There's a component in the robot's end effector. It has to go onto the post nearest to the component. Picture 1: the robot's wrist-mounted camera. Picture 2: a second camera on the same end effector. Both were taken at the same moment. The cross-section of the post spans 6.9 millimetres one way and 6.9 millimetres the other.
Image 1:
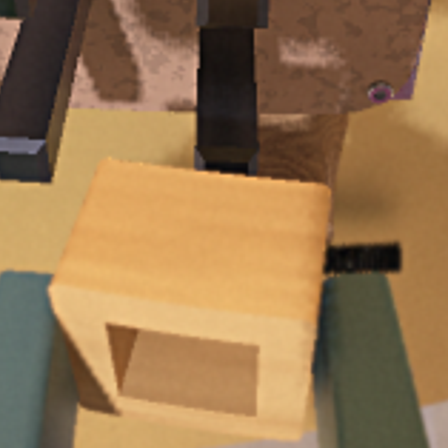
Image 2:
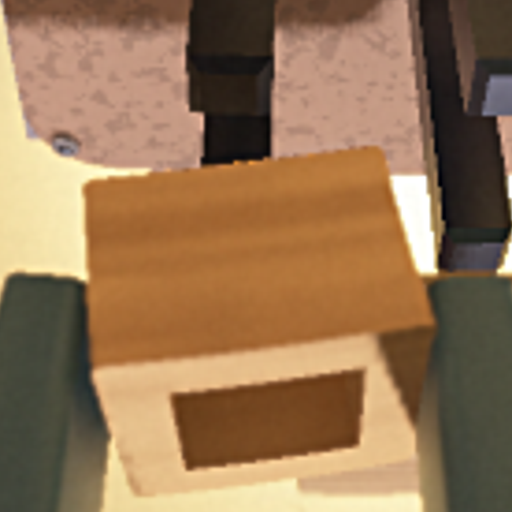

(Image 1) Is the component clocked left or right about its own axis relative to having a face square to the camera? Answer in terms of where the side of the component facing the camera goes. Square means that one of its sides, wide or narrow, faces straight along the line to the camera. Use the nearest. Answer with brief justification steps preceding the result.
Across its leading end, its midline runs from (108, 229) to (323, 256)
Square to the camera, that would run from (108, 219) to (320, 266)
So it's rolled about 9° left
=> left
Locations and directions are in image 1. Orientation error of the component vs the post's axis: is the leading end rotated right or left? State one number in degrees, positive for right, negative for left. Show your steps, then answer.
Leading end at (214, 244)
10 mm back along its center line: (194, 328)
If it were straight, that would be at (213, 329)
The difference has a component of 19.1 px left
At about 11.47 px/mm, that's 19.1 / 11.47 = 1.7 mm
Its tail end leans asin(1.7 / 10) = 10° that way, so its leading end points right
=> 10
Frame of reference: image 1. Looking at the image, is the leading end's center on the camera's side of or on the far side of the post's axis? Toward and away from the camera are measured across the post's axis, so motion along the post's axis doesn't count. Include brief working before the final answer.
Image 1: leading end at (214, 244), post at (226, 176)
Image 2: leading end at (239, 247), post at (229, 94)
Let g be the gap along the axis, d the offset away from image 1's camera, and s the offset to the right in image 1
s ≈ -1.2 mm
In image 1 it looks 6.7 mm out along the axis: 0.72 g + 0.69 d + 0.01 s = 6.7
In image 2 it looks 11.4 mm out along the axis: 0.74 g - 0.67 d + 0.05 s = 11.4
Solving: g = 12.5 mm, d = -3.3 mm
=> camera's side
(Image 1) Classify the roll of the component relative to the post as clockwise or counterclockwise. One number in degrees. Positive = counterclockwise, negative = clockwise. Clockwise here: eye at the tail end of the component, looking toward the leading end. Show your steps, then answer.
Across its leading end, its midline runs from (108, 229) to (323, 256)
Matched to the post, that would run from (108, 227) to (323, 258)
So it's rolled about 2° counterclockwise
=> 2
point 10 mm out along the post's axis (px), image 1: (226, 247)
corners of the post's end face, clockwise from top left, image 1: (204, 161), (248, 162), (246, 191), (204, 190)
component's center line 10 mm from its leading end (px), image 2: (259, 362)
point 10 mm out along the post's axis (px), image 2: (223, 193)
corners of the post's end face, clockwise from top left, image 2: (198, 73), (258, 75), (258, 115), (200, 113)
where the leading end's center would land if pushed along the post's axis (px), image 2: (245, 123)
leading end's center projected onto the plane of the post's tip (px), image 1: (215, 154)
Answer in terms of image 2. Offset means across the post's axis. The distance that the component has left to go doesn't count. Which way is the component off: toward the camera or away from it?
Away from the camera, 3.3 mm.
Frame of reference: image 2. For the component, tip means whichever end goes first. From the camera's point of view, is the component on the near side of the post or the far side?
The far side.
